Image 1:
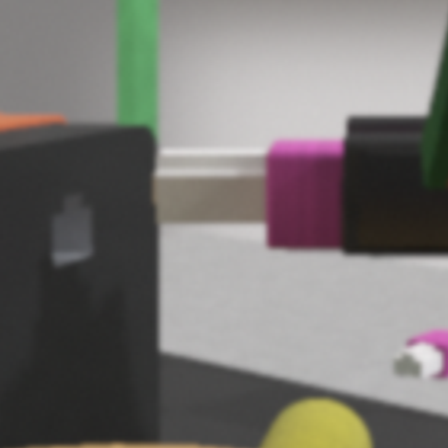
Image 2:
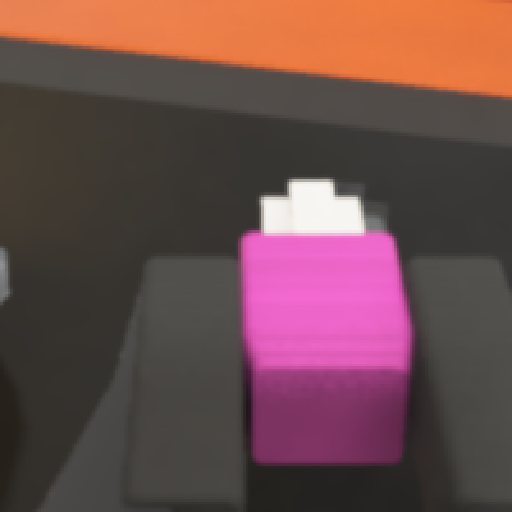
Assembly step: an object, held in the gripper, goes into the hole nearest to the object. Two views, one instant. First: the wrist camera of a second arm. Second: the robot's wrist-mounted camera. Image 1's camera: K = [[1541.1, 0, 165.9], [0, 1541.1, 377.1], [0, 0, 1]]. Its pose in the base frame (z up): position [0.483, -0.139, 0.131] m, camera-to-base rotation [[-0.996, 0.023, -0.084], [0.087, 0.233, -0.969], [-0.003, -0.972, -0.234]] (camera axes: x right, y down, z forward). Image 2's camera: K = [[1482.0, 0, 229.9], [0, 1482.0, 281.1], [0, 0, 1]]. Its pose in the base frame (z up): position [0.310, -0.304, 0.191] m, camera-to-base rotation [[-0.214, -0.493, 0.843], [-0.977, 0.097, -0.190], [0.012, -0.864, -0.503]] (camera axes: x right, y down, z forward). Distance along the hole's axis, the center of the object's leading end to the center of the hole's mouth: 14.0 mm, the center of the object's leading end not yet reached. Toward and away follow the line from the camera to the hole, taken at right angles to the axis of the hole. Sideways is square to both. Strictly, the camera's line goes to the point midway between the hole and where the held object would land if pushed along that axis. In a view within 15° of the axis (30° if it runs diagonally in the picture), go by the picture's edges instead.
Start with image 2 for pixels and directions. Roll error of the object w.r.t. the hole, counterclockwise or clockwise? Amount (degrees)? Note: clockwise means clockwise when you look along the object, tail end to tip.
Counterclockwise, 0.7°
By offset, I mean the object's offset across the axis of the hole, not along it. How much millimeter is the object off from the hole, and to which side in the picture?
4 mm to the left
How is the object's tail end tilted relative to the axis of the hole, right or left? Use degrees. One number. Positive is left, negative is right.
-14.8
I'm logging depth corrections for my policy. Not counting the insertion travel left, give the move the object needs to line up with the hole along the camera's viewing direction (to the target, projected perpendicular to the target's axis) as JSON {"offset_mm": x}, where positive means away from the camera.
{"offset_mm": 6}
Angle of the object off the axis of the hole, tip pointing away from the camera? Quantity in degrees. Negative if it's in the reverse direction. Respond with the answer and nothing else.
6.3
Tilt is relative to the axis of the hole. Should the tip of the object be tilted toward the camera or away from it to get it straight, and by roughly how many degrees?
Toward the camera, 6.3°
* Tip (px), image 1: [159, 192]
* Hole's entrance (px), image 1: [72, 235]
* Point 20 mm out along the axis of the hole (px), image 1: [203, 243]
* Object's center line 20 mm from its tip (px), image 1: [306, 193]
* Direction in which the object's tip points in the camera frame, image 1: [-0.99, -0.02, 0.13]
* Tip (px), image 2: [309, 221]
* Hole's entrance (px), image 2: [341, 221]
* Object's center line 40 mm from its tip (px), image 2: [328, 406]
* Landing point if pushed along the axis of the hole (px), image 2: [334, 173]
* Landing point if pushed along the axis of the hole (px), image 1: [67, 188]
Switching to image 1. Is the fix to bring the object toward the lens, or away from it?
Away from the lens, 2 mm.
